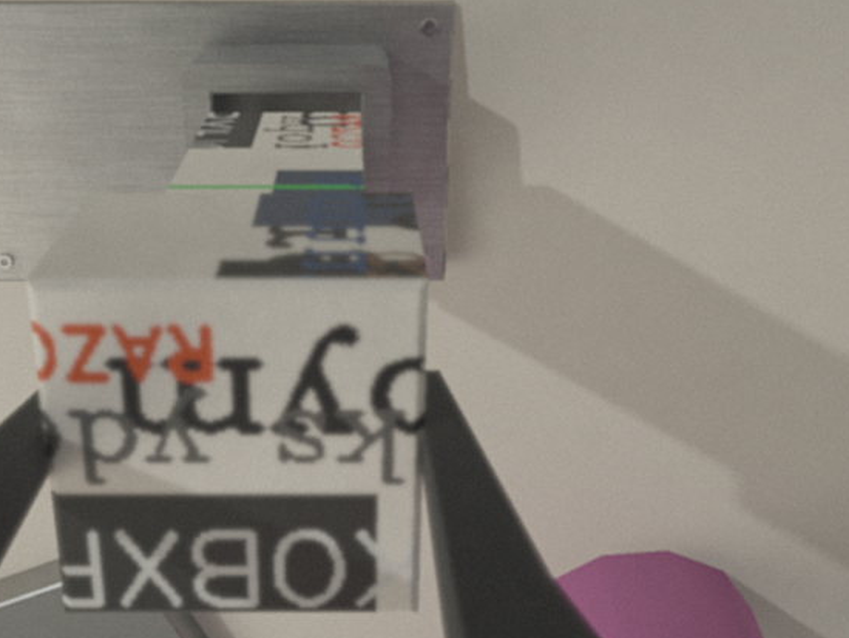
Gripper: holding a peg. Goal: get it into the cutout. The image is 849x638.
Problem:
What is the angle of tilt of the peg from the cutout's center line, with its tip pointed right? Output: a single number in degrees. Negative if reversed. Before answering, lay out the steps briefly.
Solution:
Tip at x=286, y=186
50 mm back along its center line: x=271, y=264
If it were straight, that would be at x=271, y=267
The difference has a component of 0.2 px right
At about 5.95 px/mm, that's 0.2 / 5.95 = 0.0 mm
Its back end leans asin(0.0 / 50) = 0° that way
Answer: 0
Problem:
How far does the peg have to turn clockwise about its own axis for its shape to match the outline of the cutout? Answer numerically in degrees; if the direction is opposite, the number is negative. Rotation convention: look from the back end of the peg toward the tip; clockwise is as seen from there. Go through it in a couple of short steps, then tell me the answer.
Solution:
Across its tip, its midline runs from x=212, y=186 to x=359, y=186
Matched to the cutout, that would run from x=212, y=186 to x=359, y=186
So it's rolled about 0°
Answer: 0
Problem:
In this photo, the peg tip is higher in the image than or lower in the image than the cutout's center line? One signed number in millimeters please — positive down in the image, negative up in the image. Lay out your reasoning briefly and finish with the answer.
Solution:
Tip at x=286, y=186, cutout at x=288, y=168
Gap along the axis ≈ 13.5 mm
Pushed straight in, it lands at x=289, y=170
Its miss has a component of 1.8 px down in the image
Scale that way ≈ 4.48 px/mm
Offset = 1.8 / 4.48 = 0.4 mm
Answer: 0.4
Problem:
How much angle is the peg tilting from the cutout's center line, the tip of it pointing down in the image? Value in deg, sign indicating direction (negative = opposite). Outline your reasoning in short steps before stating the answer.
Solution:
Tip at x=286, y=186
50 mm back along its center line: x=271, y=264
If it were straight, that would be at x=271, y=267
The difference has a component of 2.6 px up in the image
At about 5.63 px/mm, that's 2.6 / 5.63 = 0.5 mm
Its back end leans asin(0.5 / 50) = 1° that way, so its tip points down in the image
Answer: 1
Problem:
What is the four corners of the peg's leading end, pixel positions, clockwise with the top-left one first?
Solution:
x=208, y=113, x=360, y=112, x=359, y=256, x=215, y=257
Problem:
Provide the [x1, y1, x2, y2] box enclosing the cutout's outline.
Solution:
[211, 94, 361, 238]
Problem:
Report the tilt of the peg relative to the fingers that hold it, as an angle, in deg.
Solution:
5°
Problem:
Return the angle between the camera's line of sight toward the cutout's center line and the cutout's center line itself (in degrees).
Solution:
15°
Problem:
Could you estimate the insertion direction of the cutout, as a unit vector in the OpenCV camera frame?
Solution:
[0.00, -0.40, 0.92]
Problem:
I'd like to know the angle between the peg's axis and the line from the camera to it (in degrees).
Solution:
15°
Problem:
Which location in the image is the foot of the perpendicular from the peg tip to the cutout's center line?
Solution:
x=285, y=184
